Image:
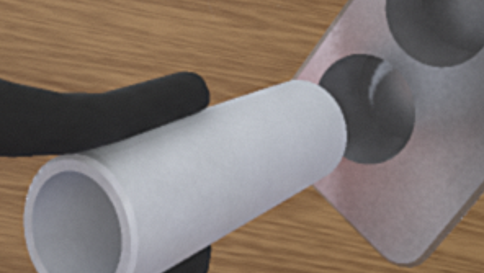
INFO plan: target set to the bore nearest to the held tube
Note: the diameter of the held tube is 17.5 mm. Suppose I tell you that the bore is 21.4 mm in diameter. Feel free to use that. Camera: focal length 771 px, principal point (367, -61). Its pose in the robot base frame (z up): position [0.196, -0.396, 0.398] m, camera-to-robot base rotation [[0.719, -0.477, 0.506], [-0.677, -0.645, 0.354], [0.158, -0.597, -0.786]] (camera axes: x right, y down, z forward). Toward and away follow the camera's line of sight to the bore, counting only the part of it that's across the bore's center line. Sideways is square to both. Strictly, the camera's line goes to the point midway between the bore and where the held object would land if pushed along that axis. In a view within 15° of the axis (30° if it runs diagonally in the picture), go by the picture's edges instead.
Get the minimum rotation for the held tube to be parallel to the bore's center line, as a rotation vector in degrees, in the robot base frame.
[1, 1, 1]
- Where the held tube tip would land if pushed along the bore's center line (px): (345, 109)

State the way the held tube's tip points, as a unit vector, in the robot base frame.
[0.77, 0.03, -0.64]
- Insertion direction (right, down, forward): [0.40, -0.01, 0.91]
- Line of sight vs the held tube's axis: 33°
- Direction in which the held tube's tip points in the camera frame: [0.43, 0.00, 0.90]
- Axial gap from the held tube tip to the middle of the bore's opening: 17.5 mm
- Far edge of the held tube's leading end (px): (264, 149)
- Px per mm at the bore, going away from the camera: 4.6

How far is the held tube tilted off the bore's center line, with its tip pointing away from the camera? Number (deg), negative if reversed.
-1

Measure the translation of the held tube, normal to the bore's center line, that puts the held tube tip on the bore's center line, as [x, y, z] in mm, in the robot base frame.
[2.0, -2.7, 2.1]
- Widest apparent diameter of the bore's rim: 112 px
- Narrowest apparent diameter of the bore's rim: 98 px
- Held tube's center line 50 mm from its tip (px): (83, 228)
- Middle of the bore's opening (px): (363, 109)
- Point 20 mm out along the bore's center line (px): (315, 133)

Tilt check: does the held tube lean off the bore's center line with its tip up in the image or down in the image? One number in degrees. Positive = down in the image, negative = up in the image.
1
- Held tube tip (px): (301, 130)

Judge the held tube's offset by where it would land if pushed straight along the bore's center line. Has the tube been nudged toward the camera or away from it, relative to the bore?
Away from it

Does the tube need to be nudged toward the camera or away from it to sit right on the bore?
Toward it
